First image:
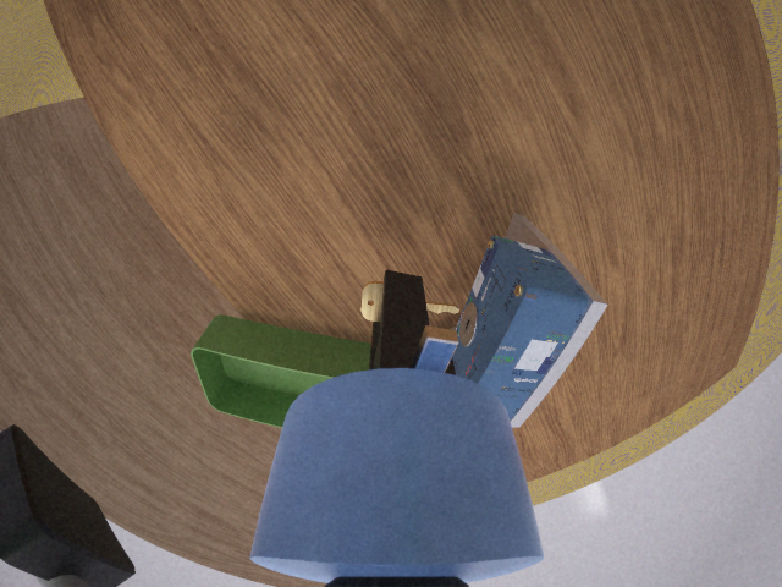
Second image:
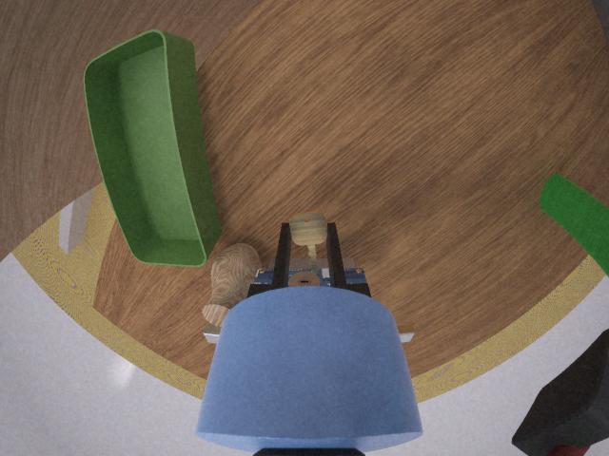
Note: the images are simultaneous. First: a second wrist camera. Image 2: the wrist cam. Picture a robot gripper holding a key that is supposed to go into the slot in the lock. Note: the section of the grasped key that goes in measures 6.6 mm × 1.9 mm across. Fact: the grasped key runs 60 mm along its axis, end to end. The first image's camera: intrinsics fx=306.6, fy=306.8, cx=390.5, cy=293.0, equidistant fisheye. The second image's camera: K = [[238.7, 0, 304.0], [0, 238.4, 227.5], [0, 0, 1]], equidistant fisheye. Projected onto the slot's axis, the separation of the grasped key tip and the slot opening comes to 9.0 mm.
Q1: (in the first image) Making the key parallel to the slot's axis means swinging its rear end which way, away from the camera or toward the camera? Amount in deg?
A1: toward, 3.8°

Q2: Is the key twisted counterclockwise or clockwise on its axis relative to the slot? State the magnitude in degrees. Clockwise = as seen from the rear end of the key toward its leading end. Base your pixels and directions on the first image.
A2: Unclear from this view: probably between 7.0° clockwise and 34.0° counterclockwise. I'd look again from closer, or from another side.

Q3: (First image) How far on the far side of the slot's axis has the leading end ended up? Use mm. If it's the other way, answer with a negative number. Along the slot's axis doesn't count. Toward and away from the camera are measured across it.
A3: -5.1

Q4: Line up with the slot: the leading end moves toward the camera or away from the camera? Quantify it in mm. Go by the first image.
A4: away, 5.1 mm

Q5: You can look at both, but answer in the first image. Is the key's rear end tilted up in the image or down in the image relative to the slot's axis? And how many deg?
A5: down, 3.9°

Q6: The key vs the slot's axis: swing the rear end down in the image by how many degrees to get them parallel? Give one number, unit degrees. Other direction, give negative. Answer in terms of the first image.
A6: -3.9

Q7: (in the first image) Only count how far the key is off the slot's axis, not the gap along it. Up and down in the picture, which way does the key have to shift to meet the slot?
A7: Down
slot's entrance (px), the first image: [467, 324]
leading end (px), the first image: [458, 310]
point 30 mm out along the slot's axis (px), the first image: [422, 317]
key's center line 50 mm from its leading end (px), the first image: [377, 302]
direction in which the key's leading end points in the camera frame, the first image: [0.99, 0.10, 0.03]
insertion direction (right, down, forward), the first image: [0.98, 0.17, 0.09]
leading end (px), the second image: [314, 274]
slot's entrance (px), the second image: [304, 281]
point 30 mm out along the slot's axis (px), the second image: [303, 255]
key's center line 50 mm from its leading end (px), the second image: [307, 224]
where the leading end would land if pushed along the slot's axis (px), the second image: [314, 281]
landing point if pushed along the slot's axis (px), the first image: [472, 312]

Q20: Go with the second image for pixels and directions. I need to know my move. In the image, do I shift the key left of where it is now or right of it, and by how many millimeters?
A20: Left of it, 9.3 mm

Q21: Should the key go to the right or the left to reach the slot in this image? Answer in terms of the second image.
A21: The left
